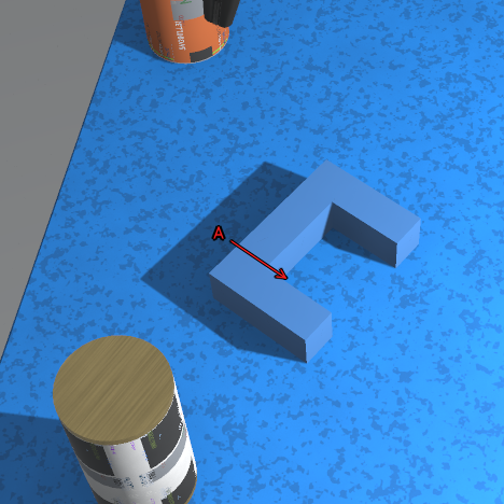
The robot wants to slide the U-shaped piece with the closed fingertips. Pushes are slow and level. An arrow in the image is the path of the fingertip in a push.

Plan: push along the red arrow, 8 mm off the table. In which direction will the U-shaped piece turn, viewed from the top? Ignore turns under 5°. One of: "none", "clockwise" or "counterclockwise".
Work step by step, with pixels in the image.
The push goes from (231, 241) to (285, 277).
In the image, it goes mostly right.
The center of mass is at (307, 251). Projected to the push's height, it's at (307, 257).
The push's line passes below the center of mass.
Pushing right, below the center of mass, turns it counterclockwise.
Answer: counterclockwise
